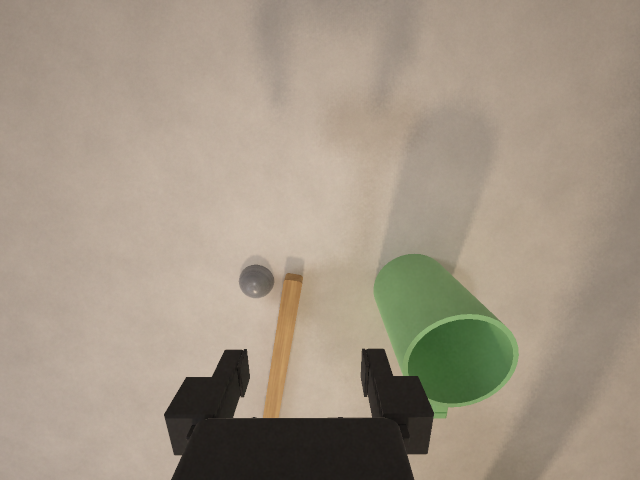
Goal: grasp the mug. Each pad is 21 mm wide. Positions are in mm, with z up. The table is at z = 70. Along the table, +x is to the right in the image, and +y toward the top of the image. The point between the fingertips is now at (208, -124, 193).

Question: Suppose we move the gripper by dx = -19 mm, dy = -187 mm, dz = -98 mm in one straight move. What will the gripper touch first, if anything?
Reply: Nothing

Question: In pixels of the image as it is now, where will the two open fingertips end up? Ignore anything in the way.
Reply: (267, 432) and (324, 432)

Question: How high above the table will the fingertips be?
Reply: 25 mm

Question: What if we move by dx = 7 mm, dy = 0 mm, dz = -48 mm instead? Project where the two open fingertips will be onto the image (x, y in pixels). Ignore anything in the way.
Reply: (274, 315) and (361, 315)

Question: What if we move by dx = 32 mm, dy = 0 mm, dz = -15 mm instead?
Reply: (305, 345) and (408, 344)

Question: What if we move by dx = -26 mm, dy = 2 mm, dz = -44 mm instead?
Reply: (228, 315) and (317, 315)

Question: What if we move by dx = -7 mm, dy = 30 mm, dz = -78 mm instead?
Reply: (261, 262) and (340, 261)

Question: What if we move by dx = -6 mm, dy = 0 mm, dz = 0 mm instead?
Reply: (239, 363) and (351, 362)

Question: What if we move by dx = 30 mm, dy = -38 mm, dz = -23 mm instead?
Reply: (304, 383) and (396, 382)

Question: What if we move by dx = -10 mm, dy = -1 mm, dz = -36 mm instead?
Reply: (247, 326) and (339, 326)

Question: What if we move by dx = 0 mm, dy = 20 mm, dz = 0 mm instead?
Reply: (246, 334) and (362, 334)
